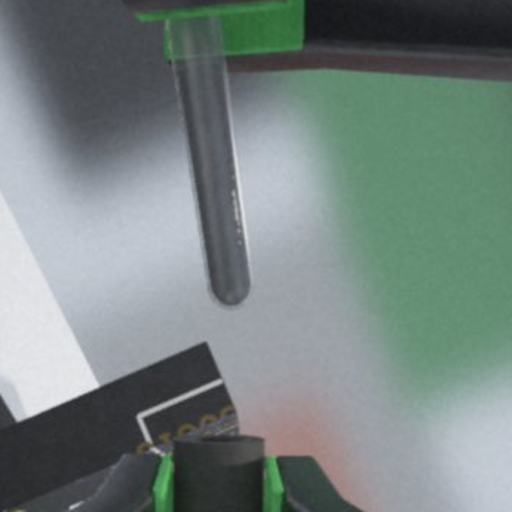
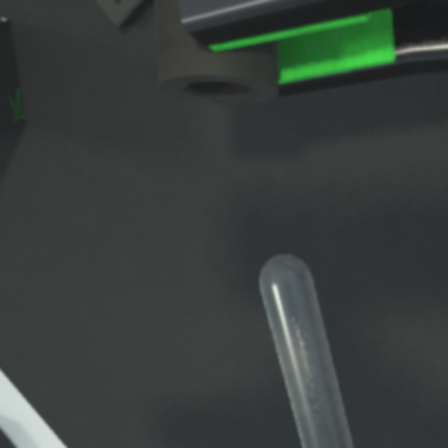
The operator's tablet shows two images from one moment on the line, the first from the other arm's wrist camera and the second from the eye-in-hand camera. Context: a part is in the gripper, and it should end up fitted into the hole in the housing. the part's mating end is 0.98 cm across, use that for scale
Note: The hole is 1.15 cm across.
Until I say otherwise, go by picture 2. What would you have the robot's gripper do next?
Swing the part's tail end 13.9° left and 4.9° to the near side, pivoting on its tip. Move the part 10 mm left and 7 mm to the far side. Then slide it straight in.
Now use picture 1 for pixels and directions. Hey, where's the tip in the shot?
(234, 309)
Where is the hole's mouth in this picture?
(218, 438)
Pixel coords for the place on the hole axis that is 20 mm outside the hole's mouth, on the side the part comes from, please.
(219, 350)
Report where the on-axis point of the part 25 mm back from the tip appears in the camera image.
(216, 180)
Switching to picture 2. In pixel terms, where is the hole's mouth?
(219, 90)
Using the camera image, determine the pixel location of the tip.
(279, 255)
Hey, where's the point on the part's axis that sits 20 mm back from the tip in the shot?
(306, 362)
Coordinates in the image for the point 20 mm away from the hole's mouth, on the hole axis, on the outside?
(224, 209)
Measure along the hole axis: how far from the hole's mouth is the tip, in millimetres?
28 mm
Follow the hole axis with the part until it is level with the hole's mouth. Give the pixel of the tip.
(275, 84)
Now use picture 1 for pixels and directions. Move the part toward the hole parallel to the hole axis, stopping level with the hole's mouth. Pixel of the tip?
(232, 444)
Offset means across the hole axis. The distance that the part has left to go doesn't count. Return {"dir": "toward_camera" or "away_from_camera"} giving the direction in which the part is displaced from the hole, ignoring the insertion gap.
{"dir": "toward_camera"}
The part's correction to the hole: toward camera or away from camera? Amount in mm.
Away from camera, 11 mm.
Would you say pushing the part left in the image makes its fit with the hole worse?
No
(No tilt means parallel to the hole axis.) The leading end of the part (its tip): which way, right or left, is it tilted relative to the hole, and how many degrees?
Right, 9.1°
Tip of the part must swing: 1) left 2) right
1
